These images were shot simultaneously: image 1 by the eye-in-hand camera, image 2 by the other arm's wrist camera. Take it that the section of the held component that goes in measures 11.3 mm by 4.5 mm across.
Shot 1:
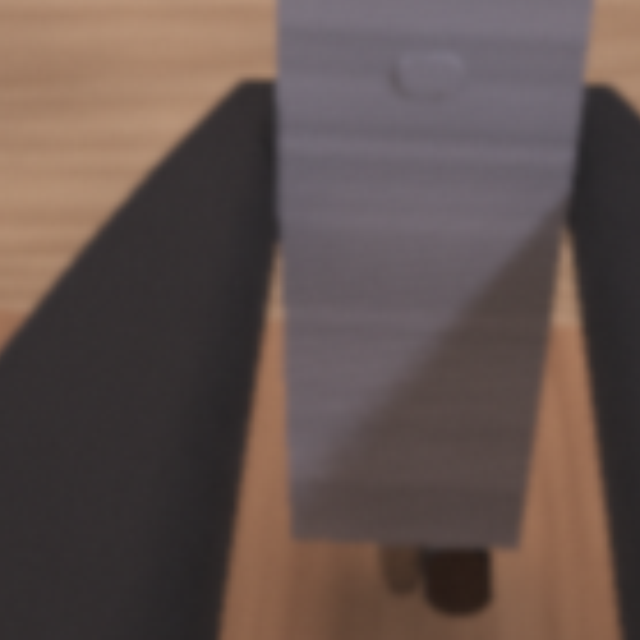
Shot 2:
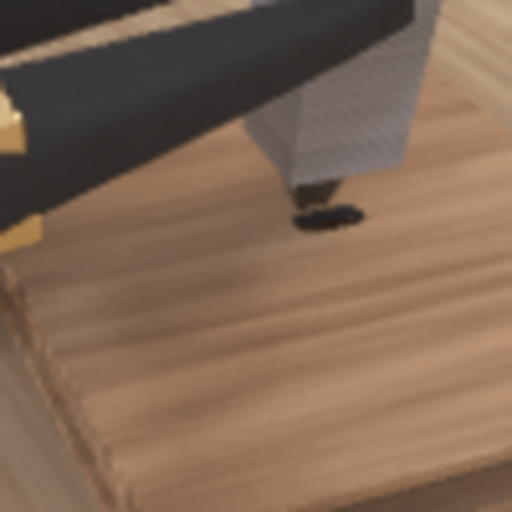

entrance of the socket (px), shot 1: (458, 570)
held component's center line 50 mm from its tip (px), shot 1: (428, 63)
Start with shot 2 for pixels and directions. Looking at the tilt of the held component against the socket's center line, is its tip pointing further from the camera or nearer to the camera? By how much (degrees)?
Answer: further, 1°
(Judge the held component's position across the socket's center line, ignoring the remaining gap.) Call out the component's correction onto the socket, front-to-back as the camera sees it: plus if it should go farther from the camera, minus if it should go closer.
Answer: -4.2 mm
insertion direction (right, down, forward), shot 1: [-0.02, 0.95, 0.32]
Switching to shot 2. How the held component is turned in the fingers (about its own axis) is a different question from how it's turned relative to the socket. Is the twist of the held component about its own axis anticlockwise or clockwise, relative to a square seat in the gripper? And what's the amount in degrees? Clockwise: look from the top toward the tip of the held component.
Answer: 0°
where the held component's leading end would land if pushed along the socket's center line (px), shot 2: (311, 204)
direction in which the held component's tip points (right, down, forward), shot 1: [-0.06, 0.95, 0.30]
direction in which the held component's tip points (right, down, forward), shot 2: [-0.03, 0.76, 0.65]
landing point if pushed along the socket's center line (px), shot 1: (401, 574)
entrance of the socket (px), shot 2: (328, 219)
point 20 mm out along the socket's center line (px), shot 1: (463, 395)
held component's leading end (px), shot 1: (401, 572)
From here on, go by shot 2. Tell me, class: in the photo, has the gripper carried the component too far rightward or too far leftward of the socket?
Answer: It has carried it too far leftward.
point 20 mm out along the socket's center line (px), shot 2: (341, 114)
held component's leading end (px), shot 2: (311, 202)
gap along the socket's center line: 0.3 mm
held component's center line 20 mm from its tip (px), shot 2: (327, 101)
